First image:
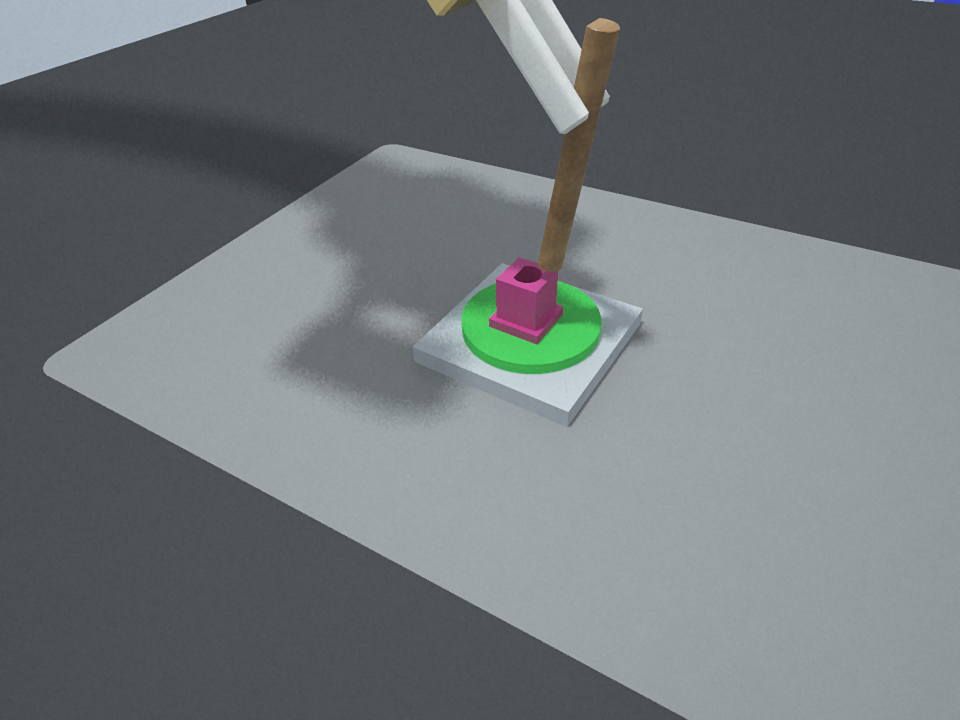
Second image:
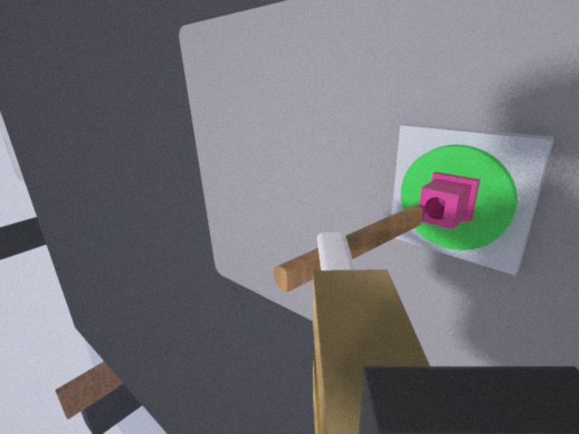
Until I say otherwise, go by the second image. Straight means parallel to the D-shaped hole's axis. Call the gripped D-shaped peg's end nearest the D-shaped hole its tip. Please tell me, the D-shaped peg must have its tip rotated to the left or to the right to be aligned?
To the left.
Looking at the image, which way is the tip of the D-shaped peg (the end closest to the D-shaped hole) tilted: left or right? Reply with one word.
right
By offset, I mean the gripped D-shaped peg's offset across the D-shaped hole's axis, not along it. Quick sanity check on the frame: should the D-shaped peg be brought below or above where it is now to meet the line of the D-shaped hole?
Above
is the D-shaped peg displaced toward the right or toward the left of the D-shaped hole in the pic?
toward the left
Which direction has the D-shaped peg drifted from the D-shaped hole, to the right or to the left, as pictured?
It has drifted to the left.
